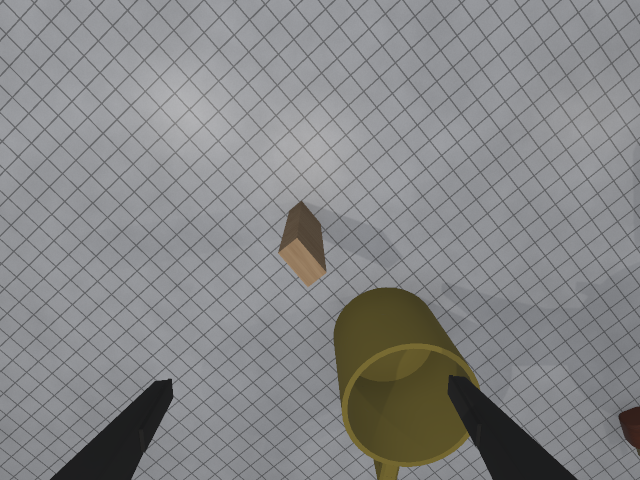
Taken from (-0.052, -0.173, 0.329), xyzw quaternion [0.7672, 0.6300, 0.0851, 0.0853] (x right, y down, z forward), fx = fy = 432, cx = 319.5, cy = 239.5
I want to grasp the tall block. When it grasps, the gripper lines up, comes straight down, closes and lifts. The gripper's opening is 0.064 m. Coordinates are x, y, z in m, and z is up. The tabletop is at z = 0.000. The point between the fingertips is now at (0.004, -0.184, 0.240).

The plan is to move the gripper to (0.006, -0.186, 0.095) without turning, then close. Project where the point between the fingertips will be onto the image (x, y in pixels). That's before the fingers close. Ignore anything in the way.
(307, 243)

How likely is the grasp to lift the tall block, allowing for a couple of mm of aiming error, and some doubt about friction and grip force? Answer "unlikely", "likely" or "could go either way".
likely

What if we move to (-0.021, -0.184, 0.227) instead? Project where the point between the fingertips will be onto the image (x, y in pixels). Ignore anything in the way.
(291, 271)

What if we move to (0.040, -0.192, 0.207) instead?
(307, 430)
